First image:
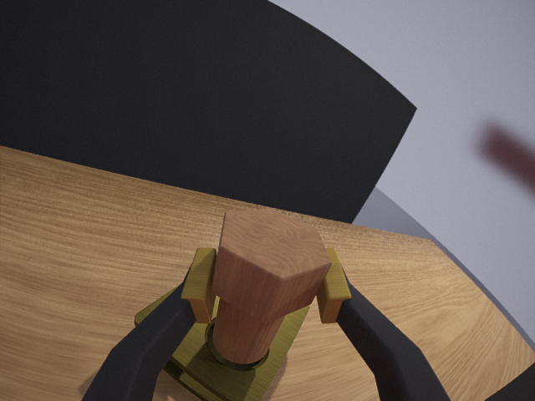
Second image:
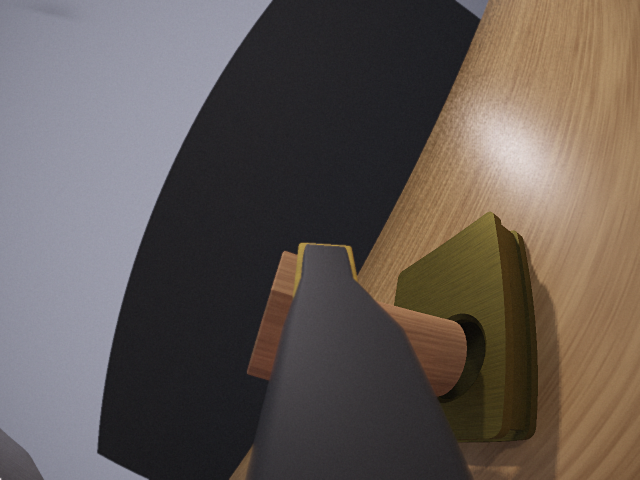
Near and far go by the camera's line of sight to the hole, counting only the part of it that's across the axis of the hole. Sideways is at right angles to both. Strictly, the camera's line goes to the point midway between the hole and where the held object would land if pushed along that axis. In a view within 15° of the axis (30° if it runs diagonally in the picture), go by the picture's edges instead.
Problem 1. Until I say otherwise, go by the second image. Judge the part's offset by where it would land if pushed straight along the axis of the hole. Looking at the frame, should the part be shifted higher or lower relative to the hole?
Higher

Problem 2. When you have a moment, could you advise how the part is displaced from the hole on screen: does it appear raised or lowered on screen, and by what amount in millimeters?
Lowered, 1.3 mm

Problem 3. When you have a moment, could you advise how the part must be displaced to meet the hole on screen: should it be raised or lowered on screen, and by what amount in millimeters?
Raised, 1.3 mm

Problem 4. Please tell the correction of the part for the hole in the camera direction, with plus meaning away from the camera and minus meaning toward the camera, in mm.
+1.6 mm

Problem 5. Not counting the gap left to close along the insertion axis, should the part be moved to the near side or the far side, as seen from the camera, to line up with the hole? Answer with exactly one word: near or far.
far

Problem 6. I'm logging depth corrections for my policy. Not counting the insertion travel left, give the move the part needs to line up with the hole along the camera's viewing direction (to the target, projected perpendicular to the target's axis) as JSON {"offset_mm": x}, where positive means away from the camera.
{"offset_mm": 1.6}

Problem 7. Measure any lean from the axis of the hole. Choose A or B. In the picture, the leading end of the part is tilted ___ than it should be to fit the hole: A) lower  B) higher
B

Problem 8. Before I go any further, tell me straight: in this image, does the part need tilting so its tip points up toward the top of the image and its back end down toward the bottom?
No

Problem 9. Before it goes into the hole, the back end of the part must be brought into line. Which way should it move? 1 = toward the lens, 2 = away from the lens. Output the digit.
1

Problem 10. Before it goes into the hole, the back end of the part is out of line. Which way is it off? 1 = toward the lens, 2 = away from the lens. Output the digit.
2

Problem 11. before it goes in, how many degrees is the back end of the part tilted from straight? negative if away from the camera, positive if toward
-6.6°
